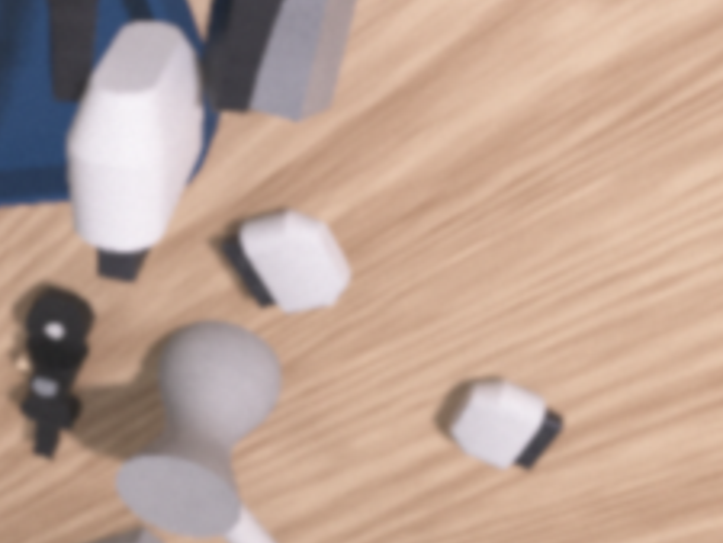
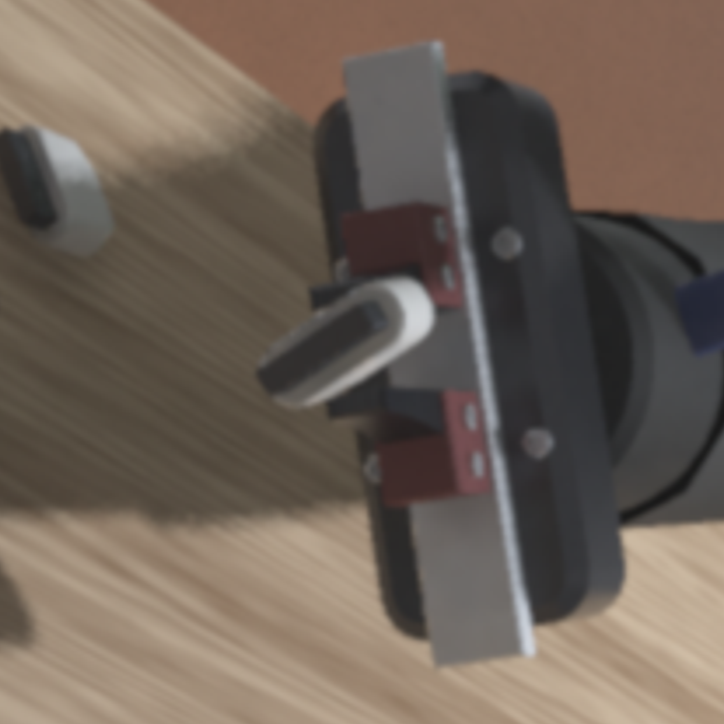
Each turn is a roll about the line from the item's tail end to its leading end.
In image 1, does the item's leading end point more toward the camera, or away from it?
Away
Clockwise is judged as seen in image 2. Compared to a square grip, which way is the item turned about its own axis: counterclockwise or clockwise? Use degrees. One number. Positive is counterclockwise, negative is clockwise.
21
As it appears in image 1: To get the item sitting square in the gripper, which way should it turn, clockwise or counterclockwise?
Counterclockwise
